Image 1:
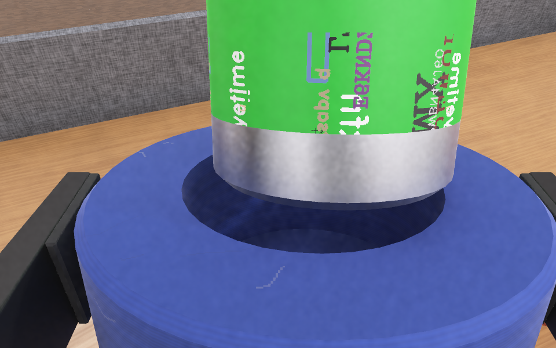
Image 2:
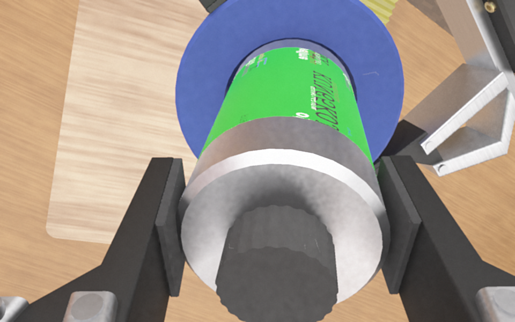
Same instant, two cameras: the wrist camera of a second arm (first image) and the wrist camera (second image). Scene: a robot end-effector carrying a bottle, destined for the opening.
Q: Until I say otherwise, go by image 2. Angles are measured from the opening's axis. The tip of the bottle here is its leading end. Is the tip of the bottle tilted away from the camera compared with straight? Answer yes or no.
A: no
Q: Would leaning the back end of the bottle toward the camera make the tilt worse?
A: No
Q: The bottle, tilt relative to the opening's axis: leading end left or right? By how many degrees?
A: Right, 7°
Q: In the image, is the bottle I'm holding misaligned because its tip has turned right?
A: Yes
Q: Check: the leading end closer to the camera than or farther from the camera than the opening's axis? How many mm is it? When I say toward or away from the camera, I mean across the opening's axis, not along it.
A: Closer, 4.3 mm
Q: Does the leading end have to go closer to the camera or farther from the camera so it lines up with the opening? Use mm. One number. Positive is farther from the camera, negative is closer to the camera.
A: 4.3
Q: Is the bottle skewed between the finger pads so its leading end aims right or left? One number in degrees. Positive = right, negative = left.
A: 6
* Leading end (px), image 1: (329, 171)
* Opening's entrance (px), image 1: (311, 179)
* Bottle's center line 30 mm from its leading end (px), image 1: (335, 19)
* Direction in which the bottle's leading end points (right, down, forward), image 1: [-0.01, 0.96, 0.29]
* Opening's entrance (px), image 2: (290, 106)
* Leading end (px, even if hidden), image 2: (291, 98)
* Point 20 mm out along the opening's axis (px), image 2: (294, 124)
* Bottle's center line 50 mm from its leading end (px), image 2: (285, 163)
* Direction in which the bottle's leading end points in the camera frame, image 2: [0.10, -0.52, 0.85]
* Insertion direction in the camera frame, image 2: [-0.01, -0.46, 0.89]
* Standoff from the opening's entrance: 3.1 mm
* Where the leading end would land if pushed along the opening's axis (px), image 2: (290, 95)
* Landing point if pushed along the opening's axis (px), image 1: (329, 184)
